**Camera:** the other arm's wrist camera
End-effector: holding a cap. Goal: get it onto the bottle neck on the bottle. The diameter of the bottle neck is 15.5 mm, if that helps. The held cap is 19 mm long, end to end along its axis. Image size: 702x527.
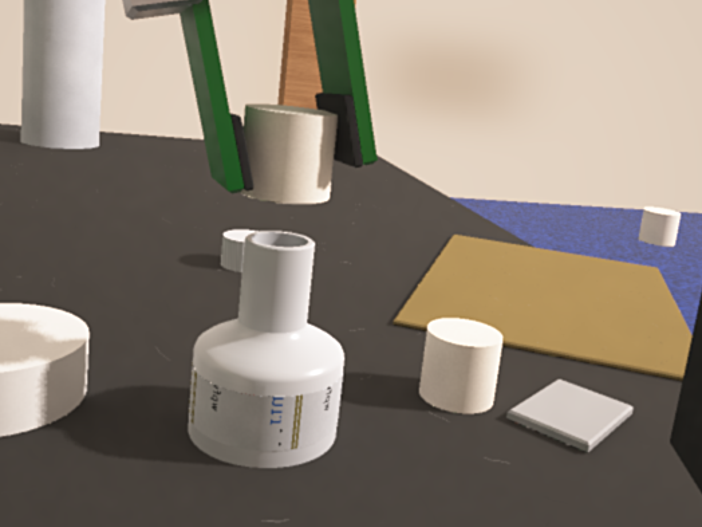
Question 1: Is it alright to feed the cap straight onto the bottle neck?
Yes. It's lined up and straight, so push it straight on.
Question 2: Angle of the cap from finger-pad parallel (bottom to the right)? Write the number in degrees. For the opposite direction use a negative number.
-15
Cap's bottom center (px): [283, 194]
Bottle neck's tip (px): [280, 239]
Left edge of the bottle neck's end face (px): [245, 236]
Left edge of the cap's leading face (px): [238, 190]
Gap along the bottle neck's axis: 10 mm
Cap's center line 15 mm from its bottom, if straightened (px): [290, 126]
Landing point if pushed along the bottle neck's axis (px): [279, 239]
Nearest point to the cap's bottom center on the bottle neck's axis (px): [284, 194]
